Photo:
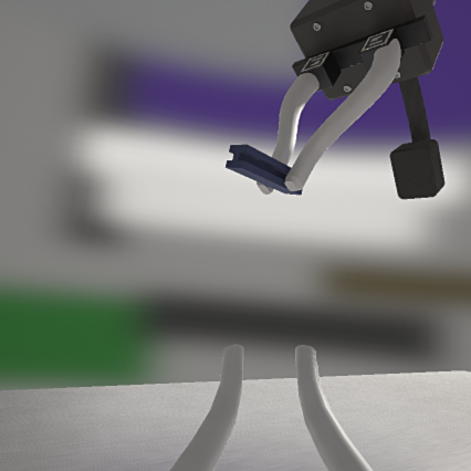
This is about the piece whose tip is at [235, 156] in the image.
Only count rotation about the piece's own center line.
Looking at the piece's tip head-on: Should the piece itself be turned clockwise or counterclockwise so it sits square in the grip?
Counterclockwise
